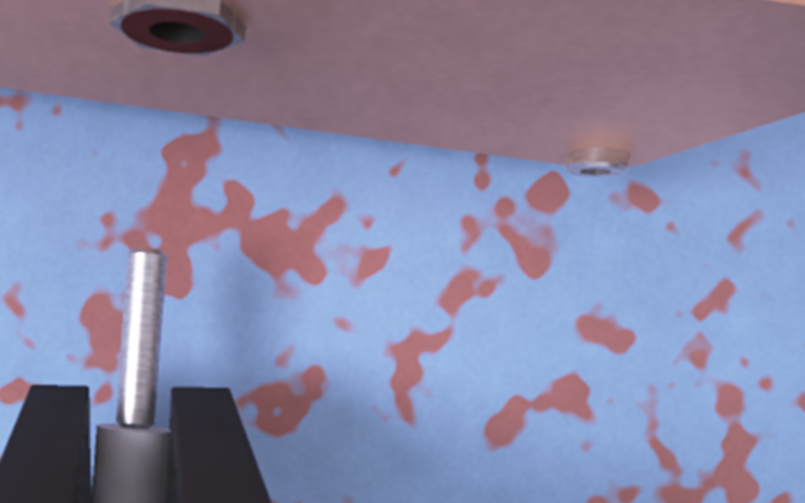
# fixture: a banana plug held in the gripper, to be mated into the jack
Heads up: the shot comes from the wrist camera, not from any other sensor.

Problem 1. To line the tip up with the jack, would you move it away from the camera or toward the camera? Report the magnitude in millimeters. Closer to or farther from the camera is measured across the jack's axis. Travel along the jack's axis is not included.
toward, 18.2 mm
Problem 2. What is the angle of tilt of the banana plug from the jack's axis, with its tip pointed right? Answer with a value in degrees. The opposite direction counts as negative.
-3
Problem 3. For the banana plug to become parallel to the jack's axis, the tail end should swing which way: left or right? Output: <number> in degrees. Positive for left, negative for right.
3
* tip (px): (147, 249)
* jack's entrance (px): (176, 32)
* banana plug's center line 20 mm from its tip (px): (133, 447)
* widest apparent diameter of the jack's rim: 56 px
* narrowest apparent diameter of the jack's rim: 21 px
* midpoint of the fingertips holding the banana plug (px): (129, 466)
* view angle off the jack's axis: 70°
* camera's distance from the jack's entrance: 7.0 cm
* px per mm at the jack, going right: 13.0
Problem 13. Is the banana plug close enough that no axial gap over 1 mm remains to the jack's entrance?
no
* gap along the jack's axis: 14.7 mm
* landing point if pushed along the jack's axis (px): (166, 99)
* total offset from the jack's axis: 18.2 mm
